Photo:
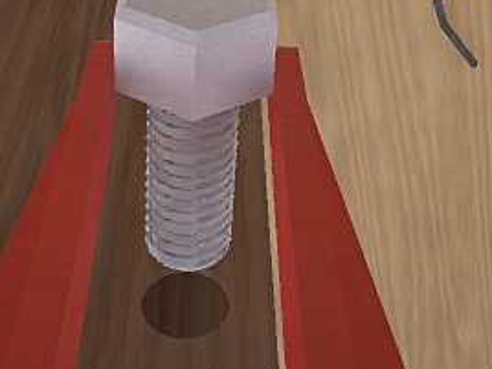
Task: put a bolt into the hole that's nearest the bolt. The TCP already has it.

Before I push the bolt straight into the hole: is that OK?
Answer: Yes. It's lined up and straight, so push it straight in.
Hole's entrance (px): (185, 300)
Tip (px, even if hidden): (188, 239)
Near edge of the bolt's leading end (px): (187, 270)
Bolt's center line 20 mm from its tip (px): (191, 154)
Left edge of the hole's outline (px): (140, 299)
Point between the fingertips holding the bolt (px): (195, 58)
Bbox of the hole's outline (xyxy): [140, 265, 230, 338]
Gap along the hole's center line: 15.4 mm
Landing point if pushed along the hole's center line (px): (186, 299)
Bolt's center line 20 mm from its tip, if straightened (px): (192, 154)
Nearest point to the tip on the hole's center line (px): (188, 240)
